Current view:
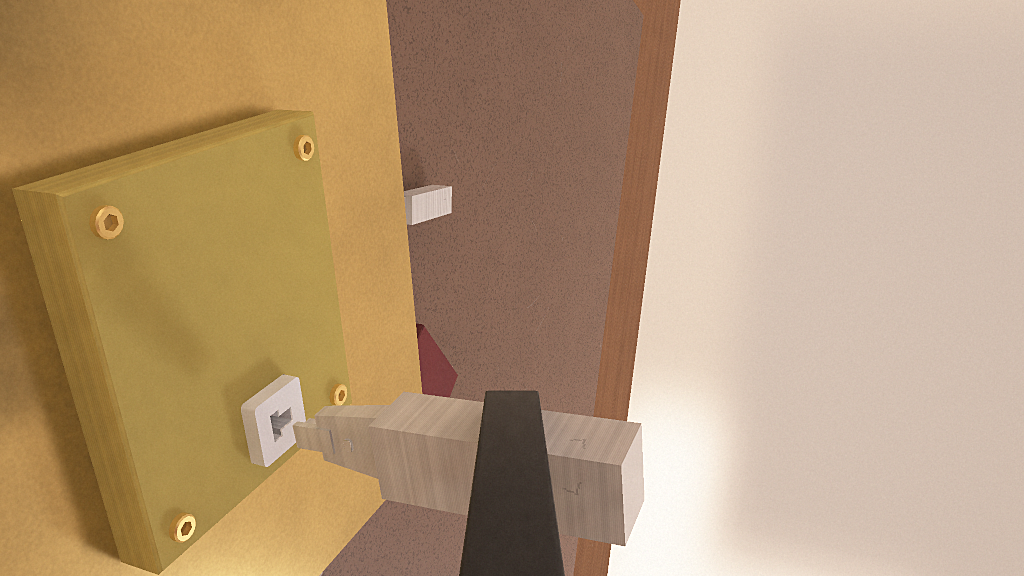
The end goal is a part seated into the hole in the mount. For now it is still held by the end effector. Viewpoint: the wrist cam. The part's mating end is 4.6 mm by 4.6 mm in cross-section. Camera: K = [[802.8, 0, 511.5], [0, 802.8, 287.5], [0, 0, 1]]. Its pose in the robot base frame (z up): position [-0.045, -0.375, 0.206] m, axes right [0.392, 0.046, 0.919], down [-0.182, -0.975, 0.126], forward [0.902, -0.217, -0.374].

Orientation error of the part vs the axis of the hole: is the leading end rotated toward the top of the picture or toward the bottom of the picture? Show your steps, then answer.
Leading end at [302, 429]
50 mm back along its center line: [571, 473]
If it were straight, that would be at [571, 492]
The difference has a component of 18.3 px toward the top of the picture
At about 6.73 px/mm, that's 18.3 / 6.73 = 2.7 mm
Its back end leans asin(2.7 / 50) = 3° that way, so its leading end points toward the bottom of the picture
Answer: Down
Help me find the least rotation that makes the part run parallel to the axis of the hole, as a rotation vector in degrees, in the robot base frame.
[4, 0, 0]
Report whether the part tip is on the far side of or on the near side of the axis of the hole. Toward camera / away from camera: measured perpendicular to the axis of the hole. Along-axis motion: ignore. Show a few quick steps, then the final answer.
Leading end at [302, 429], hole at [282, 421]
Gap along the axis ≈ 6.6 mm
Pushed straight in, it lands at [272, 422]
Its miss has a component of 9.3 px to the near side
Scale that way ≈ 3.35 px/mm
Offset = 9.3 / 3.35 = 2.8 mm
Answer: Near side
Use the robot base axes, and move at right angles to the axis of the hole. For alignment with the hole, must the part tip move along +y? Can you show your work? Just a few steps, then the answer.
Move toward the bottom of the picture ≈ -0.6 mm, along [-0.46, -0.89, 0.00]
Move to the far side ≈ 2.8 mm, along [0.89, -0.46, 0.00]
y: -0.6 × -0.89 + 2.8 × -0.46 = -0.8 mm
Answer: No
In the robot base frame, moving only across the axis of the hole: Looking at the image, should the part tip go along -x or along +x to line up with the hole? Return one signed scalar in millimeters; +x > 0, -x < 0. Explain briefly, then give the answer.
Move toward the bottom of the picture ≈ -0.6 mm, along [-0.46, -0.89, 0.00]
Move to the far side ≈ 2.8 mm, along [0.89, -0.46, 0.00]
x: -0.6 × -0.46 + 2.8 × 0.89 = 2.8 mm
Answer: 2.8
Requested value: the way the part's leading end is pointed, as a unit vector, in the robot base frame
[0.00, -0.06, -1.00]
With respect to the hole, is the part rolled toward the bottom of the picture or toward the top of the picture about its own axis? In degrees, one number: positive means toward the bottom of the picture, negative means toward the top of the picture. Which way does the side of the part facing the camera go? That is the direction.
0
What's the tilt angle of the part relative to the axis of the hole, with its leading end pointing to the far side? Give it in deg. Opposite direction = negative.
2
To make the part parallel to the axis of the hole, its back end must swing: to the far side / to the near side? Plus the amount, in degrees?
Far side, 2 degrees
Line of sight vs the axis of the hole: 54 degrees
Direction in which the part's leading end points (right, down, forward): [-0.92, -0.06, 0.39]
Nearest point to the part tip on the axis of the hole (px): [312, 428]
